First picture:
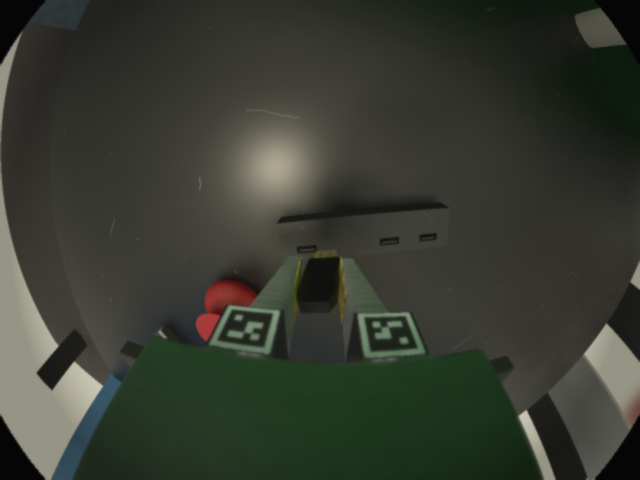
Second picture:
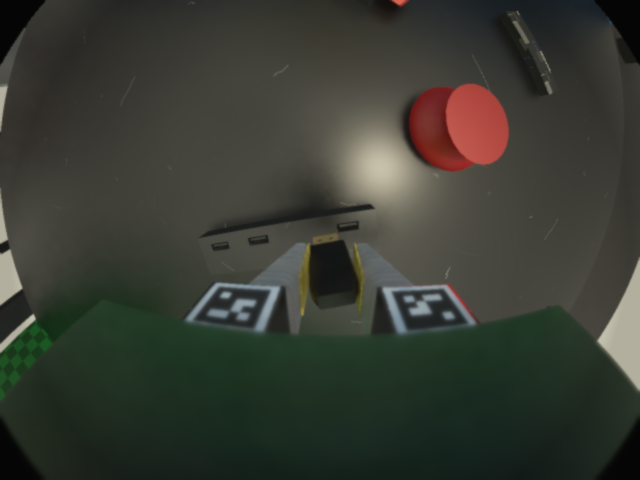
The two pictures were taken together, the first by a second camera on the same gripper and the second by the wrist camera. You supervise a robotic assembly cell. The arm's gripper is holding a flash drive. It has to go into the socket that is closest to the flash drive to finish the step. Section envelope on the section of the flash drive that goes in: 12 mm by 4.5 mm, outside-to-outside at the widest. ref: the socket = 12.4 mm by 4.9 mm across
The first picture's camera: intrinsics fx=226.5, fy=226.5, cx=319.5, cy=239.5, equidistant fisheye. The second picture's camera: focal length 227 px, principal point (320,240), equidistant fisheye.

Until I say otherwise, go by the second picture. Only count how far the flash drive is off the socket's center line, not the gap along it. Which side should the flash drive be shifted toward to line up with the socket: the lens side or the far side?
the lens side
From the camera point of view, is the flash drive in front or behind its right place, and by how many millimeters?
Behind, 1.4 mm
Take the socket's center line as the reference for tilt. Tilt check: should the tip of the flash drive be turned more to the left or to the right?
right
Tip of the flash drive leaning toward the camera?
Yes
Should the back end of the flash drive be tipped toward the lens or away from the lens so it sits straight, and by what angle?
Toward the lens, 3°
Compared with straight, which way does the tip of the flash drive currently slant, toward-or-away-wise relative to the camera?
Toward the camera
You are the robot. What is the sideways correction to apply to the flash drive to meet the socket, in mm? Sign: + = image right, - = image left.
+12.8 mm
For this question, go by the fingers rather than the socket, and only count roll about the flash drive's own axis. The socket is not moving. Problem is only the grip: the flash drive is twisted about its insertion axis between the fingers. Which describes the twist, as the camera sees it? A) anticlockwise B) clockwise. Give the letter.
A
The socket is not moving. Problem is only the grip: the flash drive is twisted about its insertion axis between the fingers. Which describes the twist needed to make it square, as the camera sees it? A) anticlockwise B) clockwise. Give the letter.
B
